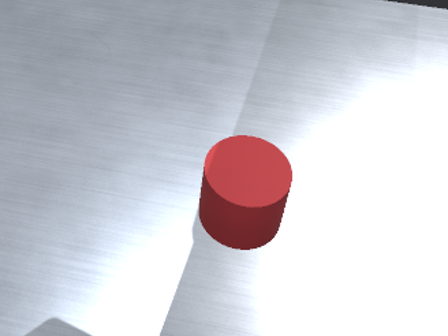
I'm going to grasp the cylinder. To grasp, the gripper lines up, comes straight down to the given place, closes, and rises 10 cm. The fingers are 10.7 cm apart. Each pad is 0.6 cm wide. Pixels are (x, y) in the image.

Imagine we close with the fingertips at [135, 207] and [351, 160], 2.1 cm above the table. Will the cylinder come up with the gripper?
Yes
